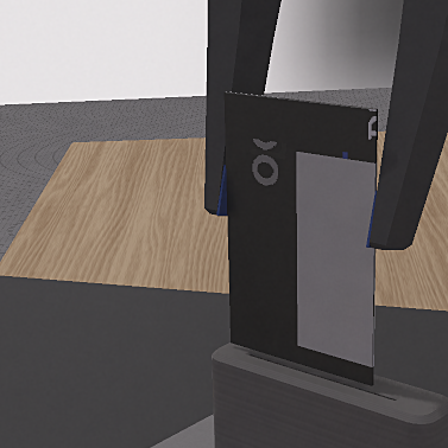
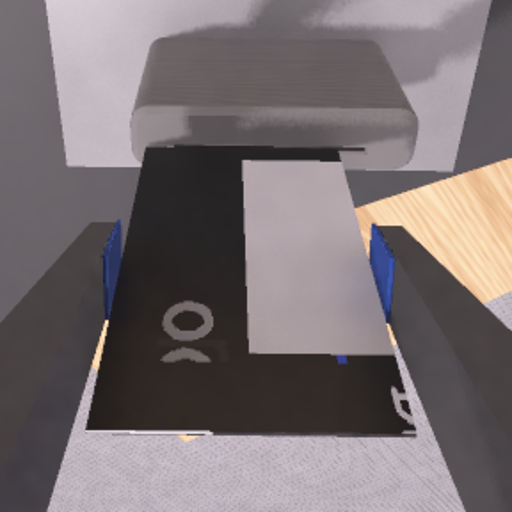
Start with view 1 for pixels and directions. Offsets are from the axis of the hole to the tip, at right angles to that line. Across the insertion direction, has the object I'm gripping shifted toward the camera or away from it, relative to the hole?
It has shifted away from the camera.

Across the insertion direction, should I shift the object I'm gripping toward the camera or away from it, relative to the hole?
I should shift it toward the camera.

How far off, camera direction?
5.5 mm too far from the camera.

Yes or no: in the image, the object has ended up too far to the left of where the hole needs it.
Yes
